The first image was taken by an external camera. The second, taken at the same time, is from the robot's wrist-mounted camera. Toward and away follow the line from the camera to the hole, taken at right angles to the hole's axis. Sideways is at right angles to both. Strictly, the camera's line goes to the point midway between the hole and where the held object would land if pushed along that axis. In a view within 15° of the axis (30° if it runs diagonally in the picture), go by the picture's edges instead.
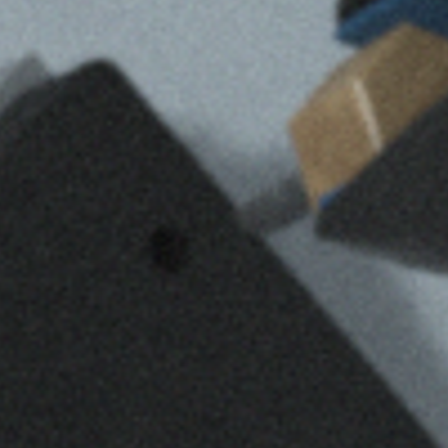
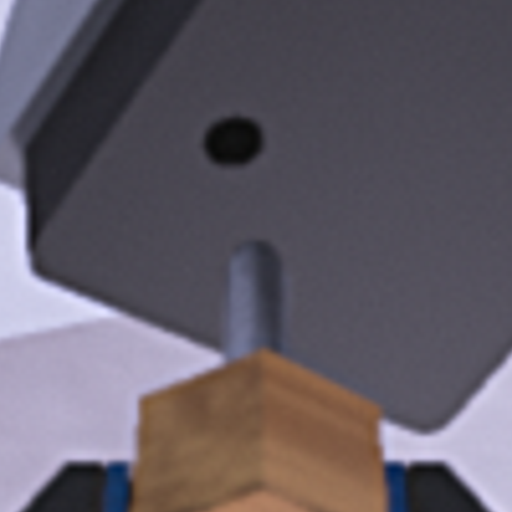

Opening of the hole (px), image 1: [169, 250]
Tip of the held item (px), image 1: [251, 220]
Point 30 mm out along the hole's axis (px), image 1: [303, 199]
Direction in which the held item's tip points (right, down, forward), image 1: [-0.45, 0.20, 0.87]
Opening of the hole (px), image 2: [234, 142]
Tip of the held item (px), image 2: [256, 257]
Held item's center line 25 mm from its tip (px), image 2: [256, 464]
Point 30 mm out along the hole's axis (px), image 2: [277, 357]
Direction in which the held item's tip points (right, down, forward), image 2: [0.00, -0.63, 0.77]
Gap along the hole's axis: 0.0177 m
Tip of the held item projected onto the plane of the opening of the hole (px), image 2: [232, 137]
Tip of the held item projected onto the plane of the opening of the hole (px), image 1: [174, 249]

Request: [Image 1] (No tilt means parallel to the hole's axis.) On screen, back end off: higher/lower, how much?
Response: Higher, 5.8°

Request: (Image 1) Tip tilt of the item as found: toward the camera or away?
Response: As found, the tip is tilted 4.0° toward the camera.

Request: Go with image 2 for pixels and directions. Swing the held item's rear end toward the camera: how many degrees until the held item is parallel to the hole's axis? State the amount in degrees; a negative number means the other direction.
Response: -1.3

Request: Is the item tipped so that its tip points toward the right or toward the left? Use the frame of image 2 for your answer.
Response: Its tip points toward the right.

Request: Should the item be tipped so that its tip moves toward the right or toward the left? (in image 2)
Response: Its tip should move toward the left.
